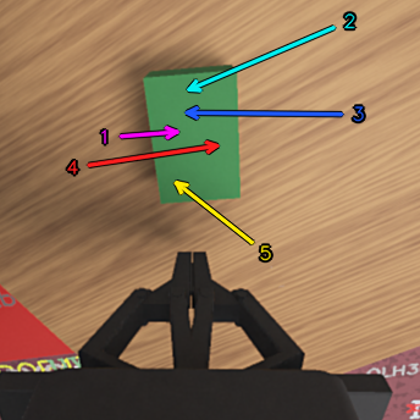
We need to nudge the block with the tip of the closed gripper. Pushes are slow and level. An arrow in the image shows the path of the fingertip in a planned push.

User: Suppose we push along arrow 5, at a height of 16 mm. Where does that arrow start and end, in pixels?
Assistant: From (252, 242) to (176, 182)

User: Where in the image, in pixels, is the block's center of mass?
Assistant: (195, 134)

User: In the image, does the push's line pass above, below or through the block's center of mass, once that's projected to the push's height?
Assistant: Below it

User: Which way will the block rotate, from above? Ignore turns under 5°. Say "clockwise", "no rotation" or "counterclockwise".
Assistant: clockwise
